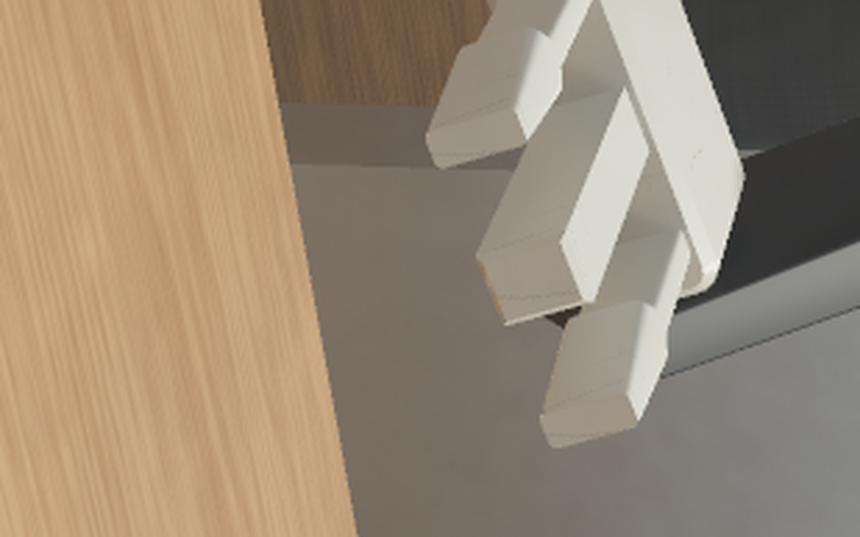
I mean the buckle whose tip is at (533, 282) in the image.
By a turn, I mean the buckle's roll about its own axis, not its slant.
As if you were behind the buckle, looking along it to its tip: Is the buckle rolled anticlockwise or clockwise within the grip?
clockwise
